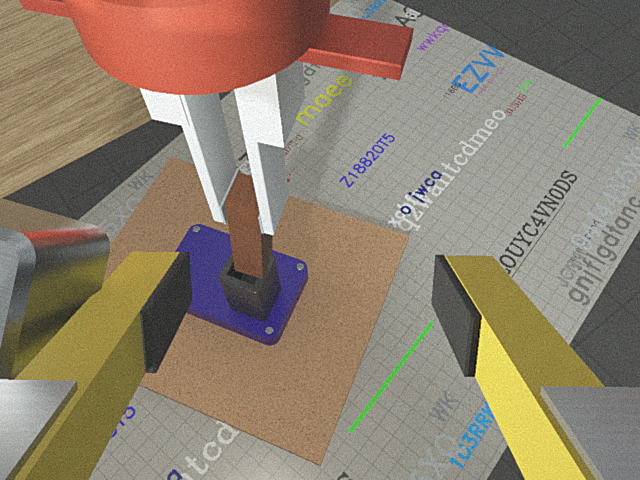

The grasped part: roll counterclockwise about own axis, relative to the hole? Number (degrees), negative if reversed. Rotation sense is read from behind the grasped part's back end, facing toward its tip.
6
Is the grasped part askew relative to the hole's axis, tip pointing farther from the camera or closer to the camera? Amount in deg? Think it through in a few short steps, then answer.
If it were straight, the grasped part would be seen about 29° from end-on
It's seen about 26° from end-on
Its back end leans 29 - 26 = 3° closer to the camera, so its tip points farther from the camera
Answer: 3 degrees farther
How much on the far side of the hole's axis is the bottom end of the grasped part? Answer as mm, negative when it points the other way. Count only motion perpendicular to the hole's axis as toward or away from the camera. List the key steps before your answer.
Tip at (253, 262), hole at (246, 267)
Gap along the axis ≈ 11.3 mm
Pushed straight in, it lands at (256, 271)
Its miss has a component of 6.3 px closer to the camera
Scale that way ≈ 1.48 px/mm
Offset = 6.3 / 1.48 = 4.3 mm
Answer: -4.3
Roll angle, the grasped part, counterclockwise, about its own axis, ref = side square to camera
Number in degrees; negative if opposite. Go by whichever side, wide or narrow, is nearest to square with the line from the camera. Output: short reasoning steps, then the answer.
Across its tip, its midline runs from (240, 257) to (267, 266)
Square to the camera, that would run from (239, 263) to (268, 261)
So it's rolled about 24° clockwise
Answer: -24
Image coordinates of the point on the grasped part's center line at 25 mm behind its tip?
(252, 241)
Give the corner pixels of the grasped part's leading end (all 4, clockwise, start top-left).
(245, 245), (272, 253), (262, 278), (234, 270)
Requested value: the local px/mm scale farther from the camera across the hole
1.5
